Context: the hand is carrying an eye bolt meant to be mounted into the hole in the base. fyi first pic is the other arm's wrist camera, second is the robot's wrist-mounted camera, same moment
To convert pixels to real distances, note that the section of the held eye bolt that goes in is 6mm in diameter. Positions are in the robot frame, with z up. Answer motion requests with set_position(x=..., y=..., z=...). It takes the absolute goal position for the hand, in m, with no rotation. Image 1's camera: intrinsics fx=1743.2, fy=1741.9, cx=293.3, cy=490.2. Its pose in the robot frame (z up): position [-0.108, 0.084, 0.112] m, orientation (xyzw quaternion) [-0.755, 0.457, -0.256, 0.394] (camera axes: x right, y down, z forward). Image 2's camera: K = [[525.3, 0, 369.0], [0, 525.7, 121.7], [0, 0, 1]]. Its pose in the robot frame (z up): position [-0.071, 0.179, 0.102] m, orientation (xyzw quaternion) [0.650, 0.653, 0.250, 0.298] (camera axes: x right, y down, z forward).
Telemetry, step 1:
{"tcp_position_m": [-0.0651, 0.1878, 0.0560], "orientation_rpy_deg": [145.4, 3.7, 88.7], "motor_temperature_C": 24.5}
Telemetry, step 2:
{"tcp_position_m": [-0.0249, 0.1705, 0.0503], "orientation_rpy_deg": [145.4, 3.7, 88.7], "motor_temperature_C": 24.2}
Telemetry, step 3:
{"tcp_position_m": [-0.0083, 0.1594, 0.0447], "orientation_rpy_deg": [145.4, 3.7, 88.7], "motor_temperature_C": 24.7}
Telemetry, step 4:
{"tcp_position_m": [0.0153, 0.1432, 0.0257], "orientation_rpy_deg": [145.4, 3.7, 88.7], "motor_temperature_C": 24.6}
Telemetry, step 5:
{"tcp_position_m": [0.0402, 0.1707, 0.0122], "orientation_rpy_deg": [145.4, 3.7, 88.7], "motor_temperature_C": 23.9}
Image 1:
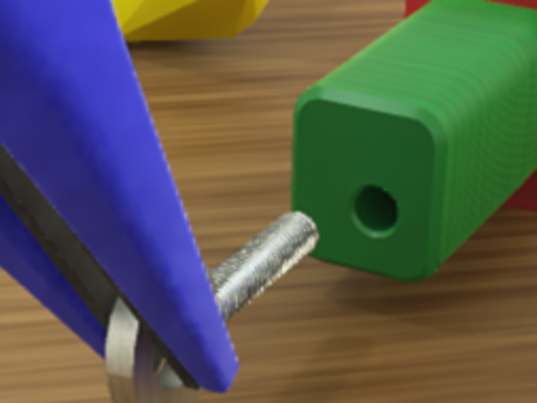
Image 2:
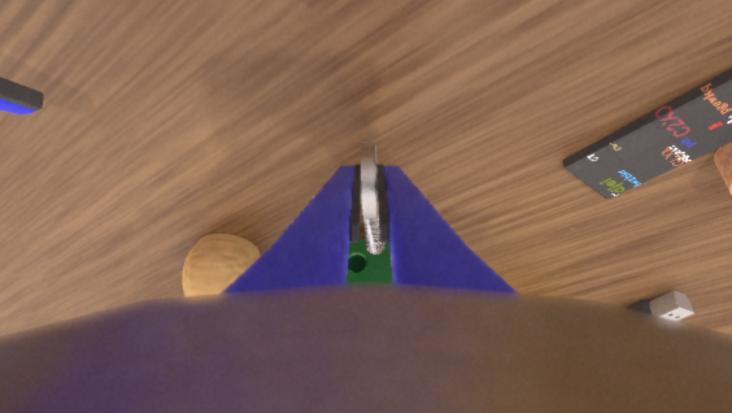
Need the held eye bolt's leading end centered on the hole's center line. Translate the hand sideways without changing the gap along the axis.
set_position(x=0.0402, y=0.1643, z=0.0129)
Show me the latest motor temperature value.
23.9 C
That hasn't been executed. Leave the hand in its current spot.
set_position(x=0.0402, y=0.1707, z=0.0122)
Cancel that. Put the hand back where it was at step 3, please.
set_position(x=-0.0083, y=0.1594, z=0.0447)
